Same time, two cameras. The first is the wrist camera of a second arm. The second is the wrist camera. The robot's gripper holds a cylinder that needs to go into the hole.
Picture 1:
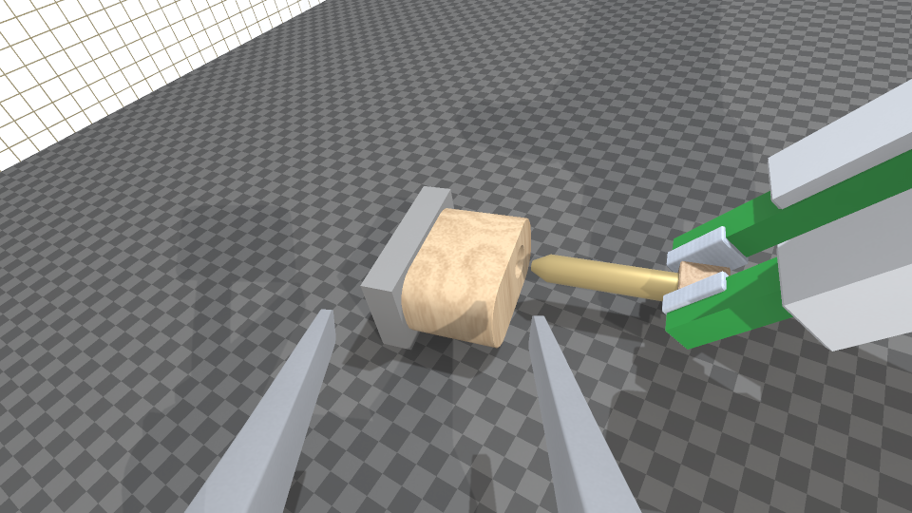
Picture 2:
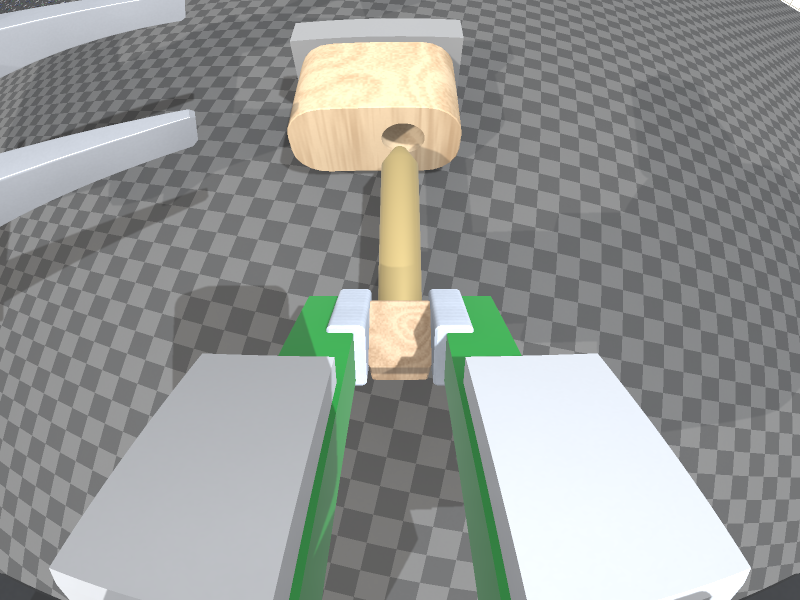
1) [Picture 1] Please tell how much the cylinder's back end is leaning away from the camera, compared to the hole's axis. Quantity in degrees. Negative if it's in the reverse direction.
0
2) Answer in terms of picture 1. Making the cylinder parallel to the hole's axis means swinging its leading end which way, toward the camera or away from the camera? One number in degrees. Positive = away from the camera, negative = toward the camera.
0
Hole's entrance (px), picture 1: (519, 261)
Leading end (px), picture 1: (532, 265)
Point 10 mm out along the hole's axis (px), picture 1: (544, 265)
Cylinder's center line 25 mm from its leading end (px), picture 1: (596, 275)
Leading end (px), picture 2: (399, 150)
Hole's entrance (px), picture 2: (403, 138)
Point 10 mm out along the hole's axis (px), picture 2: (403, 161)
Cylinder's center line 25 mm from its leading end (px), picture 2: (399, 216)
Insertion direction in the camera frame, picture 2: [0.00, -0.92, 0.39]
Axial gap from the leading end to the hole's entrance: 0.54 cm
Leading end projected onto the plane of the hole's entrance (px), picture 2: (399, 138)
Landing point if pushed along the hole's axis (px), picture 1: (519, 263)
